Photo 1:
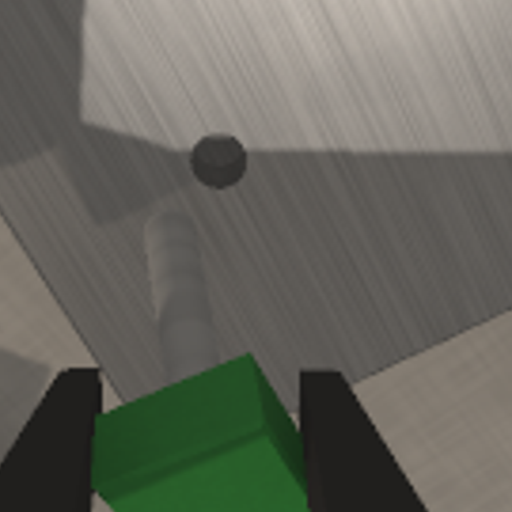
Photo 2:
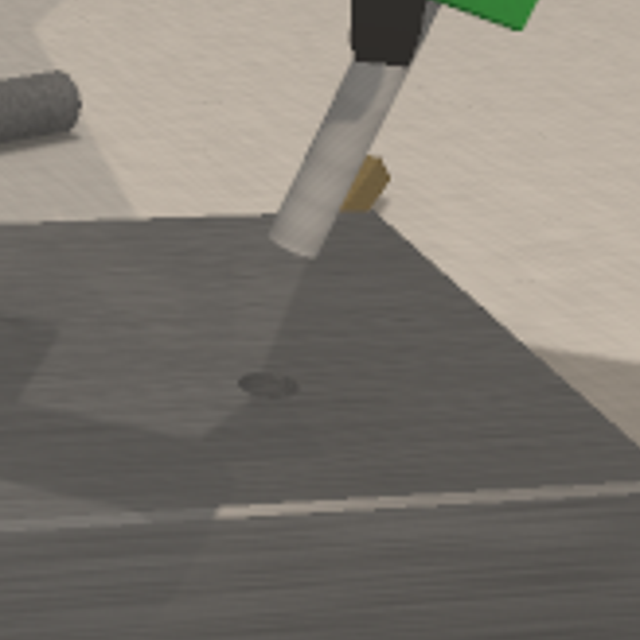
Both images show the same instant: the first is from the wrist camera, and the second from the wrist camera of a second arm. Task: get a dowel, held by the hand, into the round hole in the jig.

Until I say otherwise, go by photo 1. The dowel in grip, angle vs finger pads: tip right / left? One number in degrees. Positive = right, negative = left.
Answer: -7

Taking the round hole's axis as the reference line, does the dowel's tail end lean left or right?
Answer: Right

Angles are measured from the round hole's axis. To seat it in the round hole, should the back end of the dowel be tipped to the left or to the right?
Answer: left

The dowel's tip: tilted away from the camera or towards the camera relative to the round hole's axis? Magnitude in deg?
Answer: Towards, 19°

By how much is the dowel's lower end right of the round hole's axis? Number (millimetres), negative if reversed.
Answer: -5.2

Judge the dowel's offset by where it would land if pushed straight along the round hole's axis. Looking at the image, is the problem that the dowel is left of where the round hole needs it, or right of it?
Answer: It's left of it.

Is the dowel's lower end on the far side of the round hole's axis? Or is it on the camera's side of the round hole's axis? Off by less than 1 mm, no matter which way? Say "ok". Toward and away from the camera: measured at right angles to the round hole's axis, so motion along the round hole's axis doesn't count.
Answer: Far side

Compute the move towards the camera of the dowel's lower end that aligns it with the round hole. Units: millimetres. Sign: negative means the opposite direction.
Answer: 1.7
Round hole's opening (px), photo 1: [218, 161]
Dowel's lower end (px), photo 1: [169, 230]
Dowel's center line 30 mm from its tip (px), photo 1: [205, 446]
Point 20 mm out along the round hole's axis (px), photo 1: [220, 221]
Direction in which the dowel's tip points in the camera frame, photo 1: [-0.13, -0.76, 0.64]
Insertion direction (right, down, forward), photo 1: [-0.01, -0.52, 0.86]
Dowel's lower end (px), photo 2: [292, 244]
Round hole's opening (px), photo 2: [268, 385]
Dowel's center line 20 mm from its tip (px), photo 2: [379, 66]
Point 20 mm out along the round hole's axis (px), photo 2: [285, 209]
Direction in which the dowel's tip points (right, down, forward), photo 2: [-0.36, 0.88, 0.30]
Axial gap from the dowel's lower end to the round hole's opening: 18.3 mm
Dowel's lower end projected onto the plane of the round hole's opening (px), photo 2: [275, 408]
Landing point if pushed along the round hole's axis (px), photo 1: [173, 174]

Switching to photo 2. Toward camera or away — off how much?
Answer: 5.3 mm toward the camera.

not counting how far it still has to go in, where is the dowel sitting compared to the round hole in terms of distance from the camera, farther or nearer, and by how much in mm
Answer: nearer, 5.3 mm
